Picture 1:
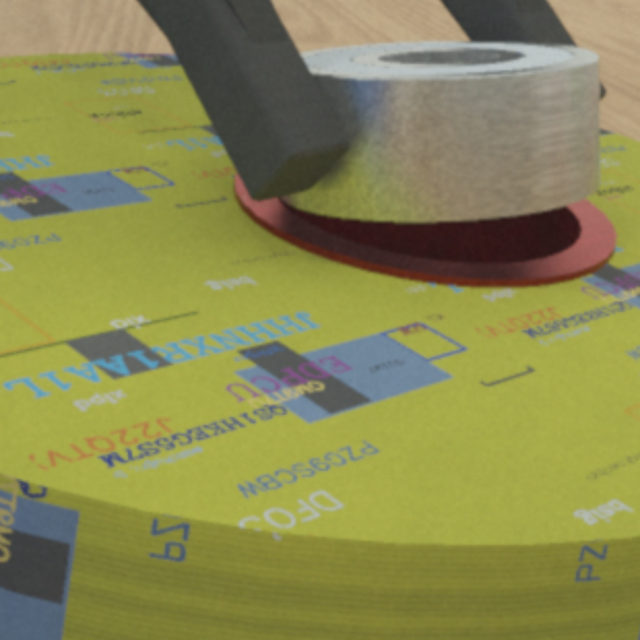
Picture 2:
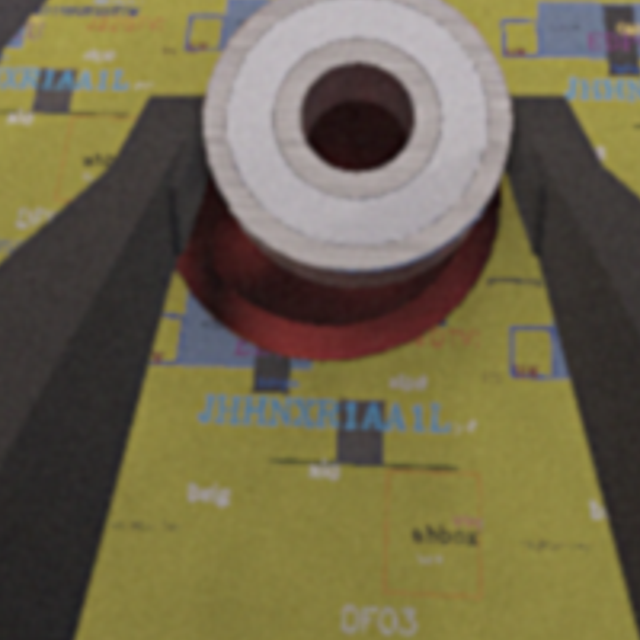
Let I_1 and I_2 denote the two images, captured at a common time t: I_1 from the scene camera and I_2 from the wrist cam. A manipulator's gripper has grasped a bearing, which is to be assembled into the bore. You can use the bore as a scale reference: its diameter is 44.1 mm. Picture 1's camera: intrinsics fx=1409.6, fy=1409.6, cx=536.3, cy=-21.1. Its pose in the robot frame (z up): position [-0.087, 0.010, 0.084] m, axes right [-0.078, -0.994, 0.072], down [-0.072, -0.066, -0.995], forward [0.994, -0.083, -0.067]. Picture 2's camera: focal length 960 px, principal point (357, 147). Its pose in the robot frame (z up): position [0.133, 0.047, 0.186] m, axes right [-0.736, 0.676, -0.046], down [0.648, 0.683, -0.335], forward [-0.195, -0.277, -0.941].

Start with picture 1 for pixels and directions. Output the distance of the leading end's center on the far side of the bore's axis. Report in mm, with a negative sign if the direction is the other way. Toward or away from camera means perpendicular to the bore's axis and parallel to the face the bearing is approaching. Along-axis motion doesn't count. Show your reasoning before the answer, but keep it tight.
Picture 1: leading end at (441, 185), bore at (428, 201)
Picture 2: leading end at (357, 149), bore at (331, 192)
Let g be the gap along the axis, d the offset away from picture 1's camera, and s the offset to the right in picture 1
s ≈ 1.3 mm
In picture 1 it looks 2.5 mm out along the axis: 0.95 g + 0.32 d = 2.5
In picture 2 it looks 5.0 mm across the axis (right is positive): -0.86 d - 0.51 s = 5.0
Solving: g = 4.8 mm, d = -6.6 mm
Answer: -6.6
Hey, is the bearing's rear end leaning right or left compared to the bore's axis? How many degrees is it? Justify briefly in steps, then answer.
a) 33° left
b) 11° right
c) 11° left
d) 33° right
Leading end at (441, 185)
10 mm back along its center line: (439, 112)
If it were straight, that would be at (453, 114)
The difference has a component of 14.0 px left
At about 7.39 px/mm, that's 14.0 / 7.39 = 1.9 mm
Its rear end leans asin(1.9 / 10) = 11° that way, so its leading end points right
Answer: c
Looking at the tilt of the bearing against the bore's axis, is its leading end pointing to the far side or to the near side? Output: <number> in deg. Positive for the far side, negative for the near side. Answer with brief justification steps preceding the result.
Leading end at (441, 185)
10 mm back along its center line: (439, 112)
If it were straight, that would be at (453, 114)
The difference has a component of 2.0 px to the far side
At about 1.92 px/mm, that's 2.0 / 1.92 = 1.0 mm
Its rear end leans asin(1.0 / 10) = 6° that way, so its leading end points to the near side
Answer: -6
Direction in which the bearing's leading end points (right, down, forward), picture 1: [0.01, 1.00, 0.06]
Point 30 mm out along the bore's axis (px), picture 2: (317, 97)
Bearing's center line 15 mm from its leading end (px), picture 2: (357, 121)
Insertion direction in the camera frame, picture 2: [0.04, 0.46, 0.88]
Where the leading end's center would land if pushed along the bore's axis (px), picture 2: (358, 163)
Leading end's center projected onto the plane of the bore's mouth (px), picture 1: (435, 218)
